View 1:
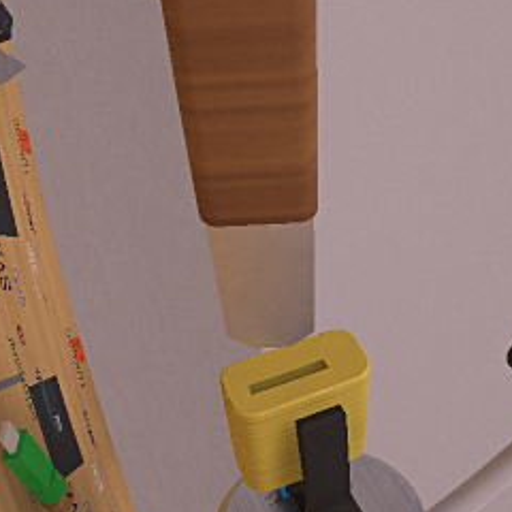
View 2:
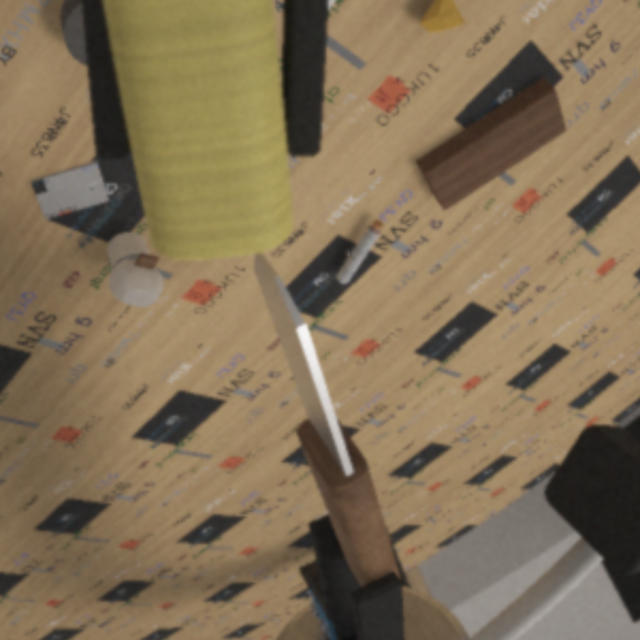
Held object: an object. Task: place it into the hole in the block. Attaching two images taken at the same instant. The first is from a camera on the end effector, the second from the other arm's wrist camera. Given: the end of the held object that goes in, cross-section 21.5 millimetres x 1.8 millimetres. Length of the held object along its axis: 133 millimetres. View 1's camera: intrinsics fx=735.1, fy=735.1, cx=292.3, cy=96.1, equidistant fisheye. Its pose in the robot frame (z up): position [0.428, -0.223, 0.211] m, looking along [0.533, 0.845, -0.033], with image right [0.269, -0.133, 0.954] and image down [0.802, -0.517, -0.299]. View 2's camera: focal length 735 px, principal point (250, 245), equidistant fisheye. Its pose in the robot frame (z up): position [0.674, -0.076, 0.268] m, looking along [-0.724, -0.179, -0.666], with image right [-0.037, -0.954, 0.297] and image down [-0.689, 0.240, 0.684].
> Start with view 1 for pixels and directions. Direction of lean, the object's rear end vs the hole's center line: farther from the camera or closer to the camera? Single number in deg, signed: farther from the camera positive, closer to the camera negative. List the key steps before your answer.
If it were straight, the object would be seen about 39° from end-on
It's seen about 28° from end-on
Its rear end leans 39 - 28 = 11° closer to the camera, so its tip points farther from the camera
Final answer: -11
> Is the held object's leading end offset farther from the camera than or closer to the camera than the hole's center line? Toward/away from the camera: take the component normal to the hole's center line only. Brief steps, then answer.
View 1: tip at (272, 346), hole at (288, 376)
View 2: tip at (266, 263), hole at (231, 176)
Let g be the gap along the axis, d the offset away from view 1's camera, and s the offset to the right in view 1
s ≈ -3.5 mm
In view 1 it looks 8.3 mm out along the axis: 0.59 g + 0.8 d + 0.01 s = 8.3
In view 2 it looks 16.6 mm out along the axis: 0.88 g + 0.12 d + 0.45 s = 16.6
Solving: g = 21.4 mm, d = -5.4 mm
Final answer: closer
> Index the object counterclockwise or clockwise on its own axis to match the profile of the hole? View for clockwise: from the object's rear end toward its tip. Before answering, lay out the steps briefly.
Across its tip, its midline runs from (254, 347) to (290, 345)
Matched to the hole, that would run from (255, 352) to (289, 339)
So it's rolled about 20° clockwise
Final answer: counterclockwise
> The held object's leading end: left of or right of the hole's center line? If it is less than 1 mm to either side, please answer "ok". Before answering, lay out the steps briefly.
Tip at (272, 346), hole at (288, 376)
Gap along the axis ≈ 21.3 mm
Pushed straight in, it lands at (277, 393)
Its miss has a component of 12.7 px left
Scale that way ≈ 3.6 px/mm
Offset = 12.7 / 3.6 = 3.5 mm
Final answer: left
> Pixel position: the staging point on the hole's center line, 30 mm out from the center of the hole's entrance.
(283, 307)
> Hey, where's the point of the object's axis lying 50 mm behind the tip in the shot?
(260, 229)
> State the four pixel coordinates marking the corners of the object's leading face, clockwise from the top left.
(254, 345), (290, 343), (290, 346), (254, 348)
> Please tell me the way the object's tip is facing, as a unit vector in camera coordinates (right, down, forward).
[0.03, 0.74, 0.67]
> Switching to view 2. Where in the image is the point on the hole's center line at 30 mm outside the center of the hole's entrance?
(250, 319)
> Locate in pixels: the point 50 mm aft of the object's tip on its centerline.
(323, 427)
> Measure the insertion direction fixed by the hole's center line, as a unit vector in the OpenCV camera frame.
[-0.10, -0.83, -0.55]
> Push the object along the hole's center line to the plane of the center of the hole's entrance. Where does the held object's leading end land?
(255, 160)
